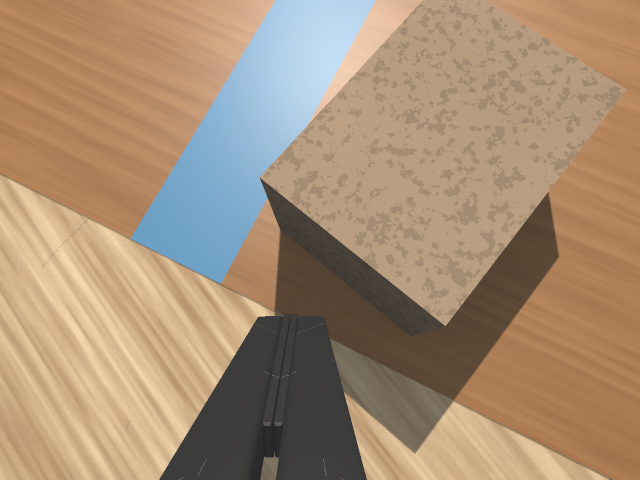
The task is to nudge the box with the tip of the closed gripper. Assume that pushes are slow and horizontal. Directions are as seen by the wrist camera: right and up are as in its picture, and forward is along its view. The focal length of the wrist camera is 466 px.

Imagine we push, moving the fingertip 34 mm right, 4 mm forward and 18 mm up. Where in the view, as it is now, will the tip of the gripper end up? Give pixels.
(425, 252)

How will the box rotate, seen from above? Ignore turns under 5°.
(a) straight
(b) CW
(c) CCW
c
